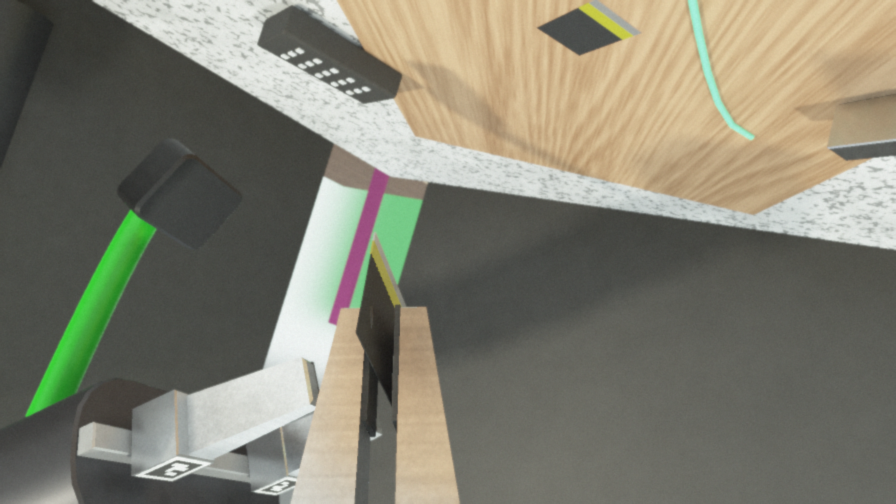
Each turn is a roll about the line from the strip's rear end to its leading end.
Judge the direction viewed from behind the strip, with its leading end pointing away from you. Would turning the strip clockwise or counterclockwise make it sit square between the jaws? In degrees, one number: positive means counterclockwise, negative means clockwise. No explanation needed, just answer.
-15
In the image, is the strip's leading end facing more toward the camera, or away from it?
Away
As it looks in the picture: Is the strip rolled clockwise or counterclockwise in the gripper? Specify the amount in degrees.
Counterclockwise, 15°
